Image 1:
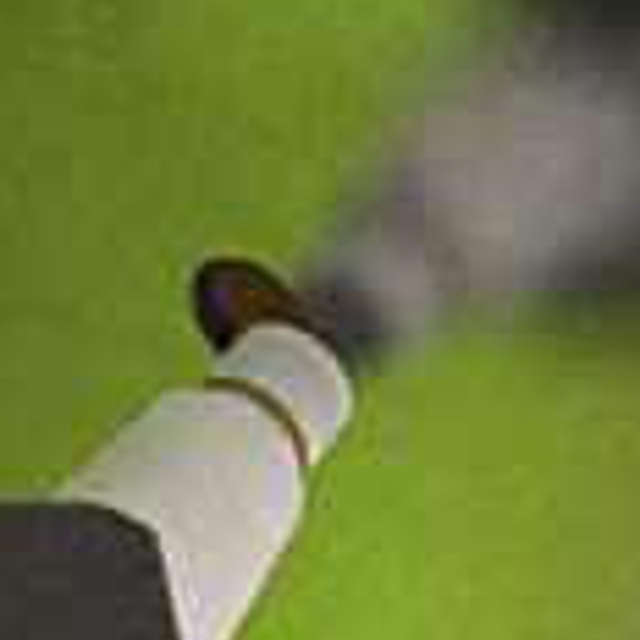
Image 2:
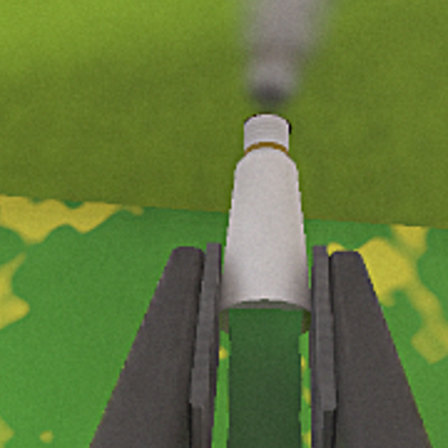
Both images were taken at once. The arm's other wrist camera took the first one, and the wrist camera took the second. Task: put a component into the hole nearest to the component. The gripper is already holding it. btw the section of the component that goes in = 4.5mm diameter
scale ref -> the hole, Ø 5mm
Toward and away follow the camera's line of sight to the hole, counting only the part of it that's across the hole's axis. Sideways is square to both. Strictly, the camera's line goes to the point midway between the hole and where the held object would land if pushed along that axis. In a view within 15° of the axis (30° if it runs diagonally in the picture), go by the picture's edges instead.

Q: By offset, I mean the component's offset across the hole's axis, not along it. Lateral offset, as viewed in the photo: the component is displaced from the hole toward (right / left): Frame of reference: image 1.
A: Right
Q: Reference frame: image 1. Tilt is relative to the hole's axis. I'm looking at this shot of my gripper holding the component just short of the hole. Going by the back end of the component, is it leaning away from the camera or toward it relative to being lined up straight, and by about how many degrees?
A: Away from the camera, 4°
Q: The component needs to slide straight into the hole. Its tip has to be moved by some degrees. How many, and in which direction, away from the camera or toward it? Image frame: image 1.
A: 4 degrees, away from the camera.
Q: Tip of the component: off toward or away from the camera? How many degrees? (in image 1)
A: Toward, 4°
